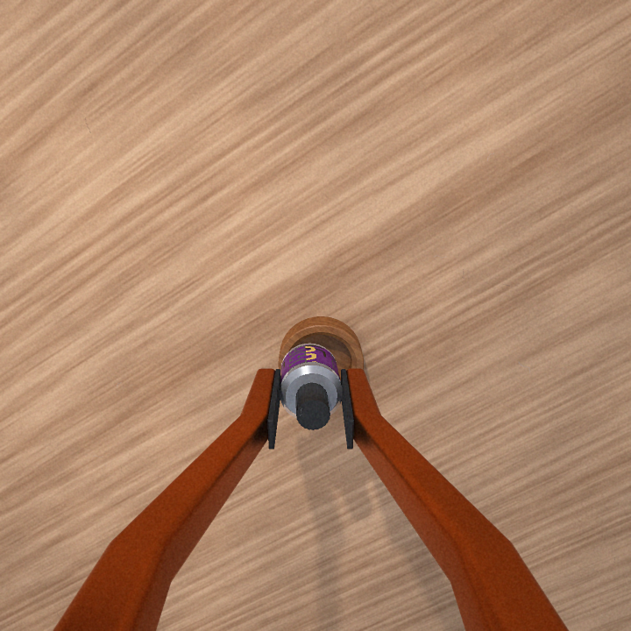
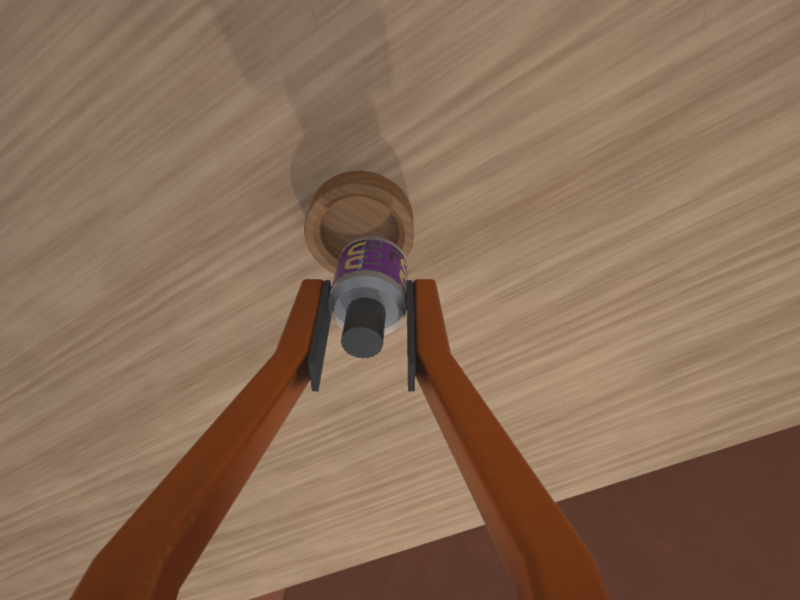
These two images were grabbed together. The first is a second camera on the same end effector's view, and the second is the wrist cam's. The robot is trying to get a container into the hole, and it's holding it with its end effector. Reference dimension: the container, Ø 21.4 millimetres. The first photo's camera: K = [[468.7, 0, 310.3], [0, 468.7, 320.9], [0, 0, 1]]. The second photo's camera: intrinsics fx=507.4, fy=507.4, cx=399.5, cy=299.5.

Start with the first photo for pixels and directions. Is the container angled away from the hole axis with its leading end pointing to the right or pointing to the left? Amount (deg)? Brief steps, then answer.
Leading end at (308, 367)
30 mm back along its center line: (312, 405)
If it were straight, that would be at (308, 407)
The difference has a component of 4.0 px to the right
At about 3.09 px/mm, that's 4.0 / 3.09 = 1.3 mm
Its rear end leans asin(1.3 / 30) = 2° that way, so its leading end points to the left
=> left, 2°
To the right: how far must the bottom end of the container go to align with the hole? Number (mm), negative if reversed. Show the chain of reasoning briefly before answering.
Leading end at (308, 367), hole at (321, 365)
Gap along the axis ≈ 9.8 mm
Pushed straight in, it lands at (309, 356)
Its miss has a component of 11.9 px to the left
Scale that way ≈ 2.47 px/mm
Offset = 11.9 / 2.47 = 4.8 mm
=> 4.8
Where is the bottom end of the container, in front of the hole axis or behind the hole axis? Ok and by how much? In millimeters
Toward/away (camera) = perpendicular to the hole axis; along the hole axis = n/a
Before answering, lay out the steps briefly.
The first photo: leading end at (308, 367), hole at (321, 365)
The second photo: leading end at (373, 263), hole at (359, 236)
Let g be the gap along the axis, d the offset away from the first photo's camera, and s the offset to the right in the first photo
s ≈ -4.8 mm
In the first photo it looks 0.4 mm out along the axis: 0.43 g + 0.9 d + 0.03 s = 0.4
In the second photo it looks 7.6 mm out along the axis: 0.5 g - 0.85 d + 0.16 s = 7.6
Solving: g = 9.8 mm, d = -4.1 mm
=> in front, 4.1 mm
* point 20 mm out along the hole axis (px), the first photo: (322, 389)
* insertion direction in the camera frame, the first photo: [0.00, -0.34, 0.94]
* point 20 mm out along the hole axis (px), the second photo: (354, 270)
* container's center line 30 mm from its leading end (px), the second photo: (364, 327)
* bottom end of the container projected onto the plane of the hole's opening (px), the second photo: (375, 246)
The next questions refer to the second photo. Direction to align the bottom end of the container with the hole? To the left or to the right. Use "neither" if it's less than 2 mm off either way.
left
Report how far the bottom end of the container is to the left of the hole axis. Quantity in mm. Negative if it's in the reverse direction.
-5.4
